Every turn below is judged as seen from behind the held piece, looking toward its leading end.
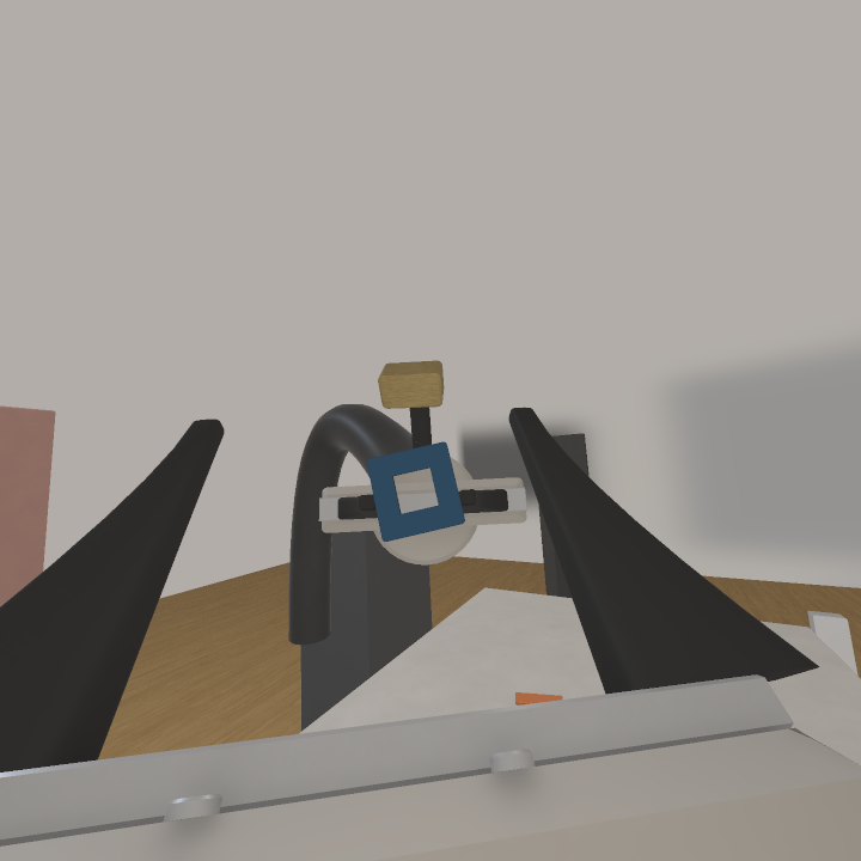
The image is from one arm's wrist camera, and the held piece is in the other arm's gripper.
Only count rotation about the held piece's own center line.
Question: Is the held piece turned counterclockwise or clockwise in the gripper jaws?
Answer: Clockwise
